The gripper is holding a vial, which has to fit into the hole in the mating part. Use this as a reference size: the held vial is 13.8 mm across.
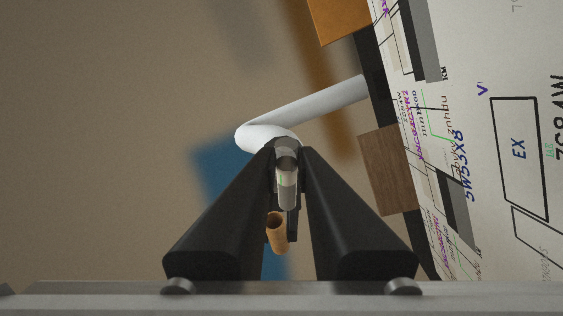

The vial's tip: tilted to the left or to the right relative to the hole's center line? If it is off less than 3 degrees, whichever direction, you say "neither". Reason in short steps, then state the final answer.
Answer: Tip at (287,203)
50 mm back along its center line: (286,156)
If it were straight, that would be at (279,157)
The difference has a component of 7.1 px to the right
At about 1.62 px/mm, that's 7.1 / 1.62 = 4.4 mm
Its tail end leans asin(4.4 / 50) = 5° that way, so its tip points to the left
Final answer: left
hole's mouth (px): (273,220)
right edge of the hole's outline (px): (282,218)
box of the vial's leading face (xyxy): [279, 197, 295, 210]
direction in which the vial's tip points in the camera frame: [0.03, 0.74, 0.67]
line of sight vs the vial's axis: 34 degrees
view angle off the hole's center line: 31 degrees
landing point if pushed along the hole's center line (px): (289,218)
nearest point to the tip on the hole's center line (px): (269,206)
